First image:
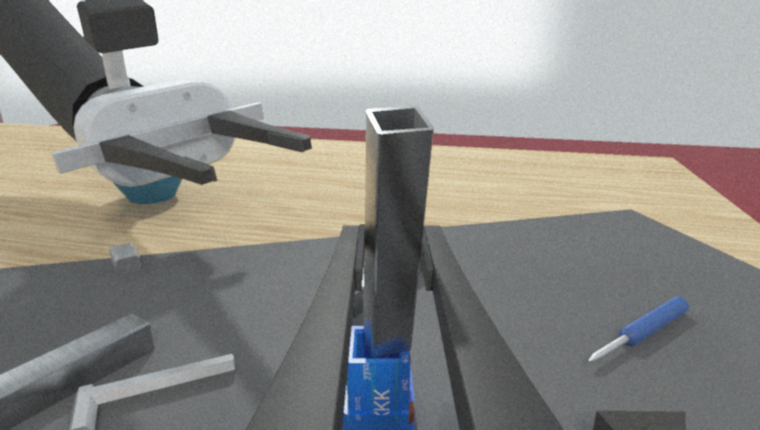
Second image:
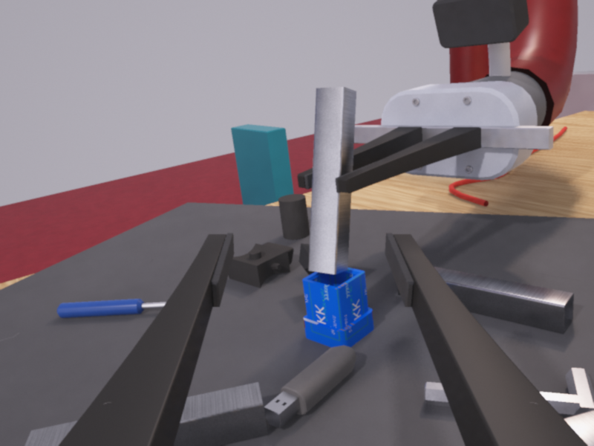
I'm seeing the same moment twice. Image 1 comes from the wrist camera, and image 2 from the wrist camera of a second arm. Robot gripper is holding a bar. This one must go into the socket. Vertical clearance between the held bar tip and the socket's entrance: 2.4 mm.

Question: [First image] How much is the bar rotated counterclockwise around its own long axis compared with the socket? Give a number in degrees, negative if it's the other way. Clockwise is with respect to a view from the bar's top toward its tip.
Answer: 14

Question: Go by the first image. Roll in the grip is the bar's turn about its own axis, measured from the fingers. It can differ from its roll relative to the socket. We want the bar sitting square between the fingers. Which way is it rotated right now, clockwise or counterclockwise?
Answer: Right now it's rotated counterclockwise, by 14°.

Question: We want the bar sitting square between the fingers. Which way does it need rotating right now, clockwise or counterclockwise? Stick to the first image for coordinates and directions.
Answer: It needs rotating clockwise, by 14°.

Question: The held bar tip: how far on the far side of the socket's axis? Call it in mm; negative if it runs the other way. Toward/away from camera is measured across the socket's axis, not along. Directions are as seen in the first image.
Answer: 0

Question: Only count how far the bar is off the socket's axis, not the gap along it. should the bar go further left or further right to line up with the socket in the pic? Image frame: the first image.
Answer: further left

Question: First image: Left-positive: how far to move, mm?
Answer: 3 mm

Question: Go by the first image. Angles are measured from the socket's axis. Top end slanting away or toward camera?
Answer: toward

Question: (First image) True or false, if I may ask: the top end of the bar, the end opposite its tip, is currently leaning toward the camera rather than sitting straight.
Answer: True

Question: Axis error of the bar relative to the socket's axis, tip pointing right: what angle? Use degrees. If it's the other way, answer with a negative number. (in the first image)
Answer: -2
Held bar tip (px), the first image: [386, 337]
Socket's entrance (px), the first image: [378, 343]
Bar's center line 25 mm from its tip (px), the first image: [389, 288]
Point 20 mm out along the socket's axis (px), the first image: [378, 295]
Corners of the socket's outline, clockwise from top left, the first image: [357, 330], [399, 330], [401, 356], [355, 356]
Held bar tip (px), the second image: [328, 270]
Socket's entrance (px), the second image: [333, 275]
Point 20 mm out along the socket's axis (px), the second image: [329, 237]
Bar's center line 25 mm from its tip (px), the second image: [330, 219]
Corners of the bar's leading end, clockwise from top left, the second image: [307, 270], [321, 266], [348, 269], [335, 274]
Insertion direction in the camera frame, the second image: [0.12, 0.94, 0.31]
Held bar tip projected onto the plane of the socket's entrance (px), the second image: [328, 274]
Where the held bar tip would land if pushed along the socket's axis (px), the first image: [386, 343]

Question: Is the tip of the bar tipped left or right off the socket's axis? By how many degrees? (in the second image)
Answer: 9° left
